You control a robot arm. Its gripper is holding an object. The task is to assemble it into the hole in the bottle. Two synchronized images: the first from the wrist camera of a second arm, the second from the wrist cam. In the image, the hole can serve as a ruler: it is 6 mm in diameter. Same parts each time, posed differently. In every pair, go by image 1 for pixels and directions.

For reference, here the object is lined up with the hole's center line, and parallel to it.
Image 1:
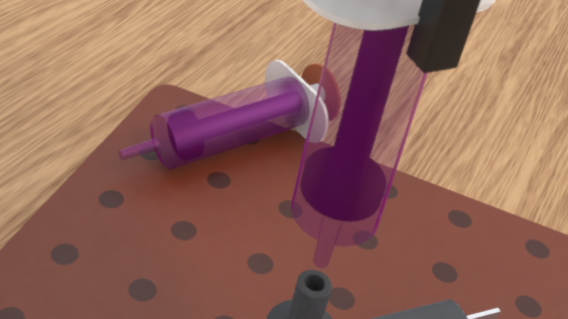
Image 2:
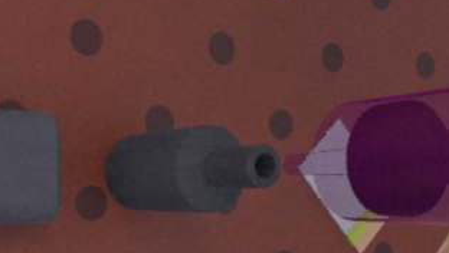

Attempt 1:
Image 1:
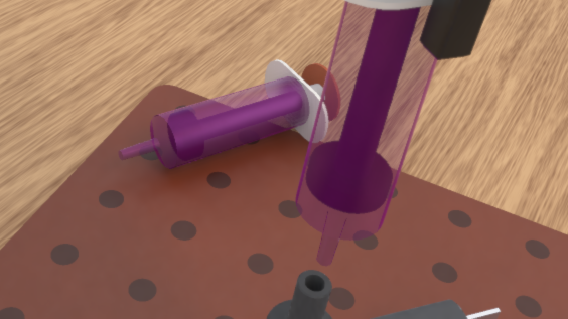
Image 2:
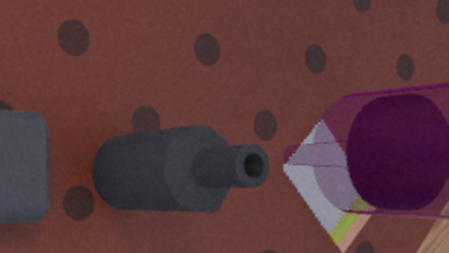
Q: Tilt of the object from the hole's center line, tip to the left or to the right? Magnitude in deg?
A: 0 degrees

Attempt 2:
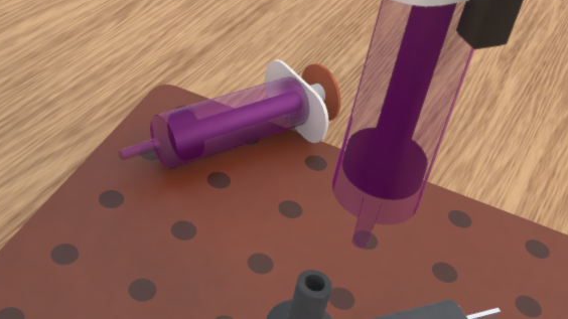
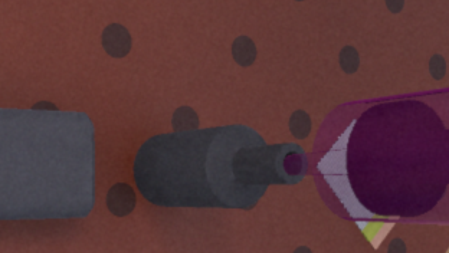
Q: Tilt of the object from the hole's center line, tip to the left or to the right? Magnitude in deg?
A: 0 degrees
